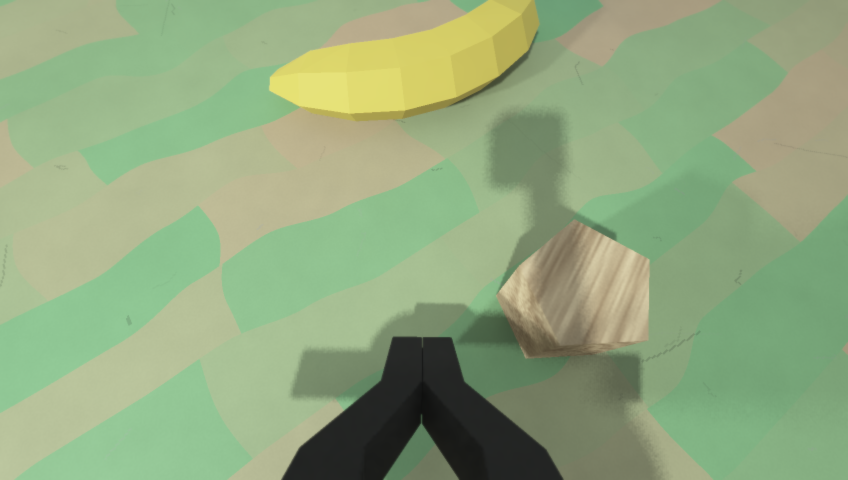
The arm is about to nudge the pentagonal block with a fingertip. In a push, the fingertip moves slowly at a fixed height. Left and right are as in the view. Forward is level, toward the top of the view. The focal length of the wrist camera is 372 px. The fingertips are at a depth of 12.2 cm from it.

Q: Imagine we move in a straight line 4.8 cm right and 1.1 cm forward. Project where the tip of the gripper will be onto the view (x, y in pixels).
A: (563, 325)

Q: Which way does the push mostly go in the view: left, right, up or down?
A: right

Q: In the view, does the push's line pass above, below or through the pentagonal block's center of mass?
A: Below it

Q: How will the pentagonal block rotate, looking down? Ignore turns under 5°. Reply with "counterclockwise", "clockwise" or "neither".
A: counterclockwise

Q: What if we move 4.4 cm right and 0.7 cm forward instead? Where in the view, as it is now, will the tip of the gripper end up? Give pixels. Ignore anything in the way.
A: (552, 336)
